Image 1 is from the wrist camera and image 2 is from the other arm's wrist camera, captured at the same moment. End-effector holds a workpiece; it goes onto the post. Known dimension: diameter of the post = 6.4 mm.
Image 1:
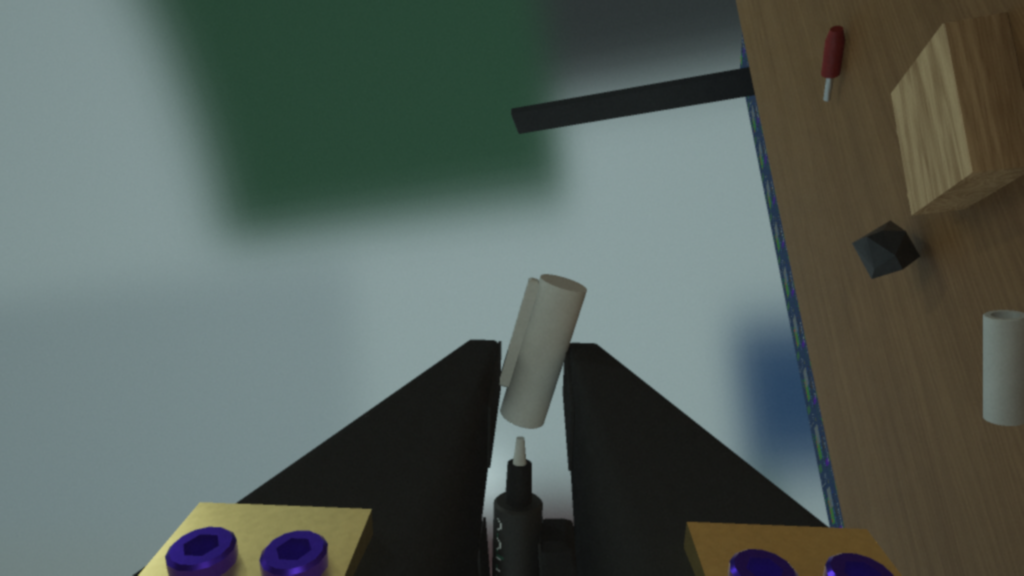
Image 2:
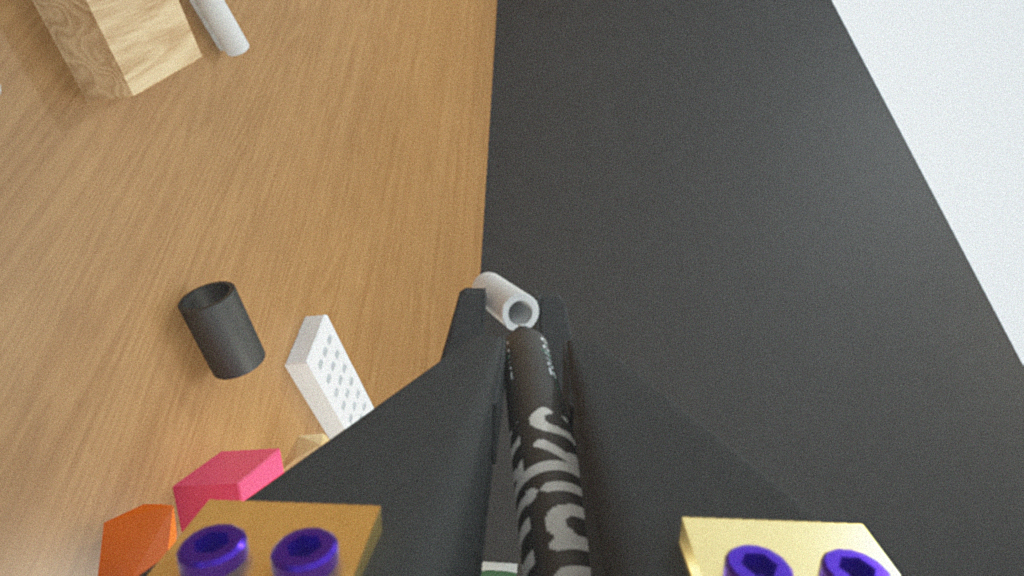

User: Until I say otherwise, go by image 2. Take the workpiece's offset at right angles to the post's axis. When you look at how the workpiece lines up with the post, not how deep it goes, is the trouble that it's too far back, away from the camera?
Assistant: No
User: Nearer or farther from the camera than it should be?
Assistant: nearer
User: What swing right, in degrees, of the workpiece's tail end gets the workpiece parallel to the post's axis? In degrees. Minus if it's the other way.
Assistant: +15
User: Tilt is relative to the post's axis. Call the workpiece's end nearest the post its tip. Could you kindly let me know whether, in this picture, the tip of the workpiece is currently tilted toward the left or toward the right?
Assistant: The tip is tilted toward the right.
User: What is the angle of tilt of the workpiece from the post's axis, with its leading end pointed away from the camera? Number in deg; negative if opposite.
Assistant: -2
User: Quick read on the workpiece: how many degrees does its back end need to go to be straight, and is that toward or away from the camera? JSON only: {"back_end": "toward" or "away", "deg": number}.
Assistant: {"back_end": "toward", "deg": 2}
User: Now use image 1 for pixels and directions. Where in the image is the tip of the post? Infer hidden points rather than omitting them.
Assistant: (520, 437)
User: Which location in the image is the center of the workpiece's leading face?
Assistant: (521, 417)
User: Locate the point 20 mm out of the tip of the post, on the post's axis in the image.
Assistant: (523, 355)
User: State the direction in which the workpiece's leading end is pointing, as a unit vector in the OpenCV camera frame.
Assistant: [-0.27, 0.93, 0.26]
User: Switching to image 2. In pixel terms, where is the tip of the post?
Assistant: (521, 327)
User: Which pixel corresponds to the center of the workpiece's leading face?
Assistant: (520, 312)
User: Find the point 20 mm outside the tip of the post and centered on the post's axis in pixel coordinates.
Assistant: (517, 303)
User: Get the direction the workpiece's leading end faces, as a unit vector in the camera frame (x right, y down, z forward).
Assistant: [0.30, 0.20, -0.93]
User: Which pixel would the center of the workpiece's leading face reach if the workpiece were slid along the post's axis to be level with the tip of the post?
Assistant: (521, 317)
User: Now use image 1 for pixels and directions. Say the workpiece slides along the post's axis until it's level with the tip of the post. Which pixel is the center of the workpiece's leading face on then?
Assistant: (521, 433)
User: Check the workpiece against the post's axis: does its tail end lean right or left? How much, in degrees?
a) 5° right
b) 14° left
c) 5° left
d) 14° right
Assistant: d
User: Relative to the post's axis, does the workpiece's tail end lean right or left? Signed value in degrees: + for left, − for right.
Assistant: -14
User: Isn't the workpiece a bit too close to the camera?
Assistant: No
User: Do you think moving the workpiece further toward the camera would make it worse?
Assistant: No
